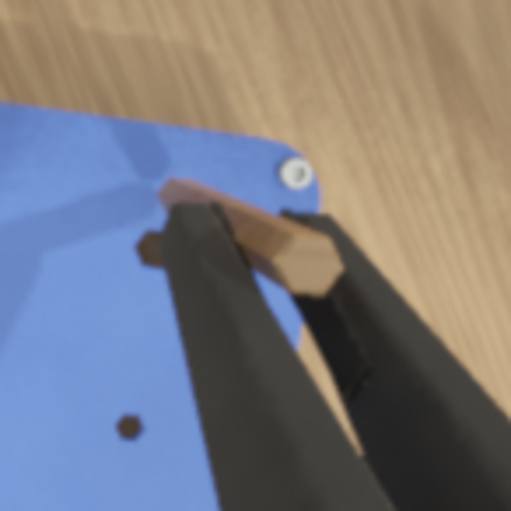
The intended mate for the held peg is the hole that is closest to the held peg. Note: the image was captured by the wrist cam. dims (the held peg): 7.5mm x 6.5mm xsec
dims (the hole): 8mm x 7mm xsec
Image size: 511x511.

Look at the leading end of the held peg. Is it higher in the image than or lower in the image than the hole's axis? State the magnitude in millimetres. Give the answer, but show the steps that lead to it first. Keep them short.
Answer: Tip at (177, 196), hole at (156, 249)
Gap along the axis ≈ 6.8 mm
Pushed straight in, it lands at (167, 192)
Its miss has a component of 56.9 px up in the image
Scale that way ≈ 5.53 px/mm
Offset = 56.9 / 5.53 = 10.3 mm
=> Higher, 10.3 mm
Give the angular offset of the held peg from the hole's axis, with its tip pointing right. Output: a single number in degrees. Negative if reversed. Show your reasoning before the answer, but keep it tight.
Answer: Tip at (177, 196)
50 mm back along its center line: (265, 242)
If it were straight, that would be at (280, 232)
The difference has a component of 14.2 px left
At about 8.29 px/mm, that's 14.2 / 8.29 = 1.7 mm
Its tail end leans asin(1.7 / 50) = 2° that way, so its tip points right
=> 2
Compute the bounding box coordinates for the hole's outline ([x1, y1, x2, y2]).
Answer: [134, 229, 177, 269]
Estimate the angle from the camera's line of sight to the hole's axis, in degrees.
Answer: 15°
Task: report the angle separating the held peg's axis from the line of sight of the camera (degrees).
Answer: 14°
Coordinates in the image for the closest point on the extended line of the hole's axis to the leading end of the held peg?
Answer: (165, 255)
